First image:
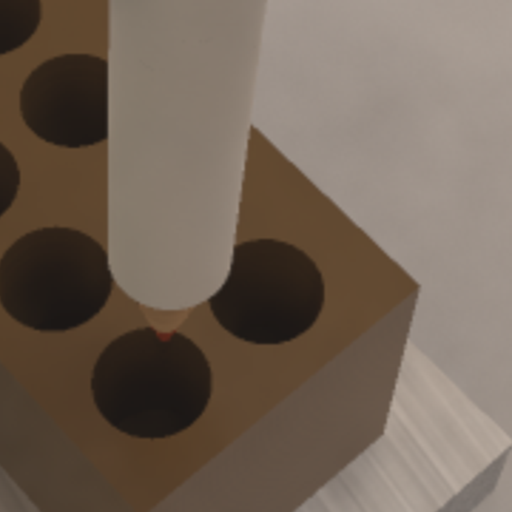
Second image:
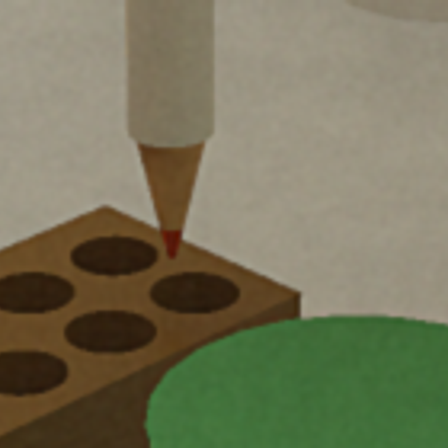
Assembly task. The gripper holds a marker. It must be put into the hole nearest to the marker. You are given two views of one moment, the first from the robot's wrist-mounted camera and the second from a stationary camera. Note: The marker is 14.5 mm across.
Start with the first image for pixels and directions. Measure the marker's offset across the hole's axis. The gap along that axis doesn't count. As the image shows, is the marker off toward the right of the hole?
Yes

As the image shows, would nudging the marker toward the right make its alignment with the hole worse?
Yes

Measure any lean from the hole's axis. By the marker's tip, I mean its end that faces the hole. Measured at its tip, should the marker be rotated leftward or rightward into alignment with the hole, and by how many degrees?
Rightward, 2°

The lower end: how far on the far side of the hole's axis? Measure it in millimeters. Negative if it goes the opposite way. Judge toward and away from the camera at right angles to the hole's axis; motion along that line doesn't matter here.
3.6

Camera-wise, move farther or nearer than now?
Nearer
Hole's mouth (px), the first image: (151, 382)
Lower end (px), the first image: (164, 336)
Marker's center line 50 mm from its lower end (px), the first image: (178, 130)
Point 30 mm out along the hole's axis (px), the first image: (147, 277)
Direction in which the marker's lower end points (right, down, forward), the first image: [-0.06, 0.49, 0.87]
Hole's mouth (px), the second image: (194, 292)
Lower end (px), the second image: (172, 256)
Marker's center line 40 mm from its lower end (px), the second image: (169, 27)
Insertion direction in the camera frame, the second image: [0.00, 0.80, 0.60]
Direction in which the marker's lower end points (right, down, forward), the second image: [0.01, 0.82, 0.57]
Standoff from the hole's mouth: 6.1 mm
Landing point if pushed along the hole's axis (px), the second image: (172, 289)
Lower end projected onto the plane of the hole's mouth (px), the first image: (164, 355)
